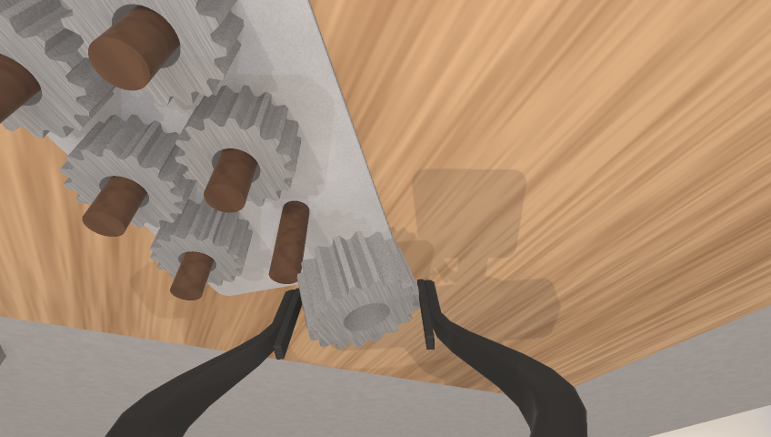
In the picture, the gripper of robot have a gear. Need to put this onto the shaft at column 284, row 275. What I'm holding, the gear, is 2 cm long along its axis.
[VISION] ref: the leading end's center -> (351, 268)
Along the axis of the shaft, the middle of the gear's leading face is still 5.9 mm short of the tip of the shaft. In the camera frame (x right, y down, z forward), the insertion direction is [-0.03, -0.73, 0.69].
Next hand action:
Swing the gear's rear end 15.6 degrees to the left and 4.5 degrees further from the camera, pivoting on its leading end. Shift the gear 23.7 mm to the left and 16.6 mm further from the camera. Then guide it straight on.
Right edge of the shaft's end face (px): (300, 276)
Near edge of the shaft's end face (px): (284, 266)
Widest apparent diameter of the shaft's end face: 32 px
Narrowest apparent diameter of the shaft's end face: 17 px
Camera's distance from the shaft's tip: 14.9 cm
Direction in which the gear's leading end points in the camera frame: [-0.31, -0.68, 0.67]
